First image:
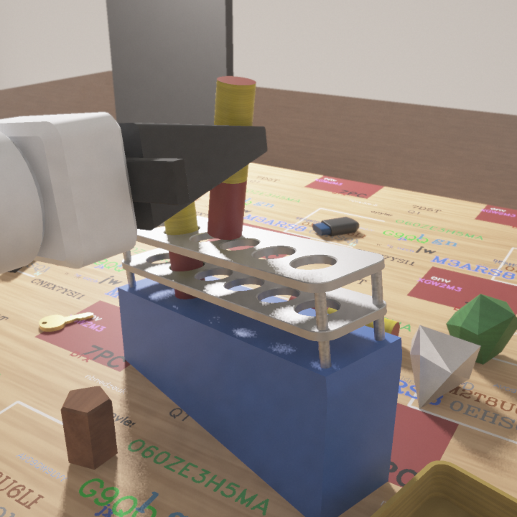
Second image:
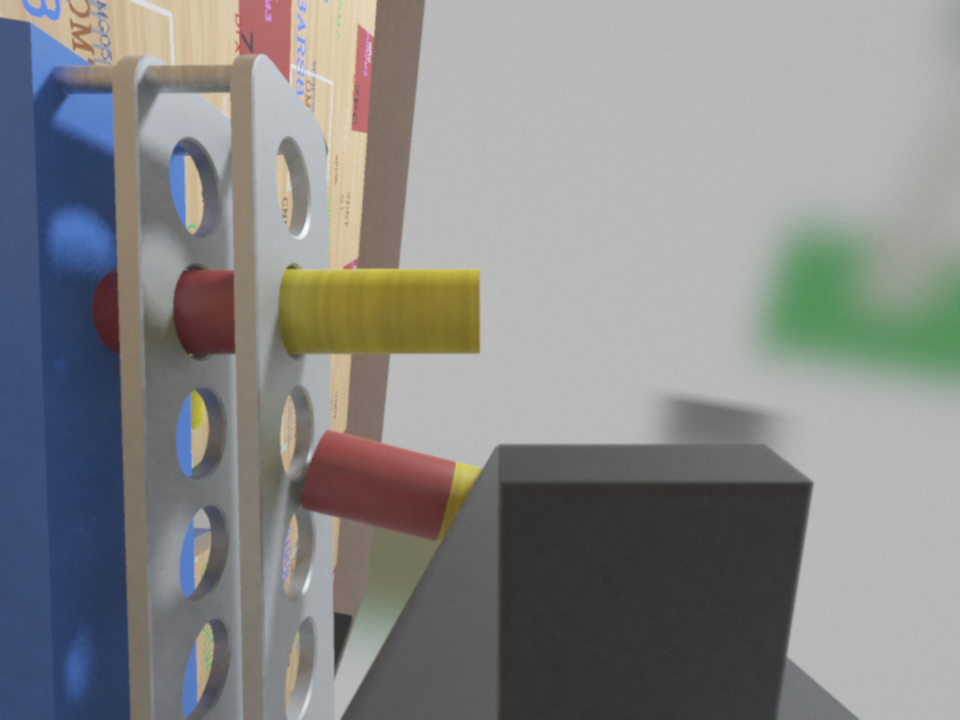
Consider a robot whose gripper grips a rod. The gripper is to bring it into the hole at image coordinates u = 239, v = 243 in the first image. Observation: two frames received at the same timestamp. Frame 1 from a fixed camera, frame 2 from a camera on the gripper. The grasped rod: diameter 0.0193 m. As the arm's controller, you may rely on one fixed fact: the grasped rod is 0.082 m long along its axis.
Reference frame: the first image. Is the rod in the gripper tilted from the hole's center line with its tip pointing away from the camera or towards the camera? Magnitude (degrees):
11° away
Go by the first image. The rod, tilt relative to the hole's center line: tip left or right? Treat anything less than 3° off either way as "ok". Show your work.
Tip at [224, 232]
50 mm back along its center line: [231, 143]
If it were straight, that would be at [213, 140]
The difference has a component of 17.6 px right
At about 1.93 px/mm, that's 17.6 / 1.93 = 9.1 mm
Its rear end leans asin(9.1 / 50) = 10° that way, so its tip points left
Answer: left
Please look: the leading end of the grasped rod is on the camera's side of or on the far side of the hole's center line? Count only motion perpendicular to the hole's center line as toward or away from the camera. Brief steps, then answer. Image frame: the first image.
The first image: tip at [224, 232], hole at [239, 243]
The second image: tip at [317, 468], hole at [300, 551]
Let g be the gap along the axis, d the offset away from the first image's camera, and s the offset to the right in the first image
s ≈ -7.1 mm
In the first image it looks 7.2 mm out along the axis: 0.96 g + 0.27 d = 7.2
In the second image it looks -18.7 mm across the axis (down is positive): -0.97 d + 0.23 s = -18.7
Solving: g = 2.6 mm, d = 17.6 mm
Answer: far side
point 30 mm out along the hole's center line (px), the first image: [232, 187]
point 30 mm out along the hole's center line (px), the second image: [429, 552]
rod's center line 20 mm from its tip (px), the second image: [398, 489]
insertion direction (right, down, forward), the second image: [-1.00, 0.00, 0.01]
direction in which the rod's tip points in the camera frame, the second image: [-0.97, -0.25, -0.04]
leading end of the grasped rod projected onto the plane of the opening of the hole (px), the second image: [305, 468]
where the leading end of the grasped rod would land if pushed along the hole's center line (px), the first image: [225, 236]
